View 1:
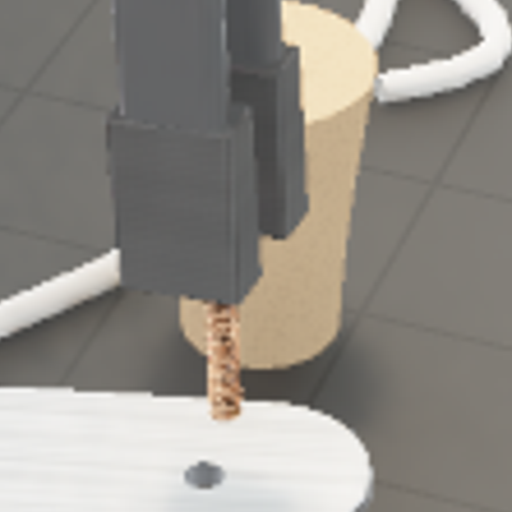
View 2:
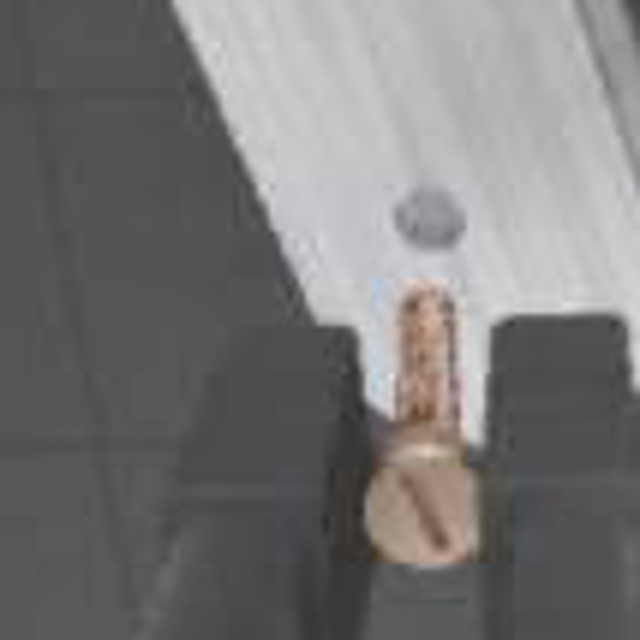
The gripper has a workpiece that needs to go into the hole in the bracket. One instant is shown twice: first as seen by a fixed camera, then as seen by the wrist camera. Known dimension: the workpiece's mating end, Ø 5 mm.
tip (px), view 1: (225, 414)
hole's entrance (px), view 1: (204, 475)
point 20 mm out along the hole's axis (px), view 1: (203, 373)
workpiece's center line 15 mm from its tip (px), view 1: (222, 327)
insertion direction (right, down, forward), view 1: [0.00, 0.77, 0.64]
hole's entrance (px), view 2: (429, 220)
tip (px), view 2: (428, 310)
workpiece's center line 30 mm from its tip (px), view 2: (426, 464)
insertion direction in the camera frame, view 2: [0.07, -0.51, 0.86]
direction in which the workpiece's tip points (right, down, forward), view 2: [-0.05, -0.43, 0.90]
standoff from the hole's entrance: 12.1 mm
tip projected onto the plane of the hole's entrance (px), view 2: (445, 250)
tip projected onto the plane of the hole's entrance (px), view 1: (225, 475)
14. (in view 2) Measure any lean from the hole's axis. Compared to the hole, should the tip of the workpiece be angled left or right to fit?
Right.
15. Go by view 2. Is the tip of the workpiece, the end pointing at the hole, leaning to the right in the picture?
No
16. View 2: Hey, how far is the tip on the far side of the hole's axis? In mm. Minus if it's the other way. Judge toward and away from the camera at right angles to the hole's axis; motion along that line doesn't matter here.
2.4
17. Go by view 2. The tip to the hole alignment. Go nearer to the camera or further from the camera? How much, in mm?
nearer, 2.4 mm
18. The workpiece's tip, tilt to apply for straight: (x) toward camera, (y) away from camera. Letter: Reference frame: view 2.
x
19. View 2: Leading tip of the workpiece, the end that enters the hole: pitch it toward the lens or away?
Toward the lens
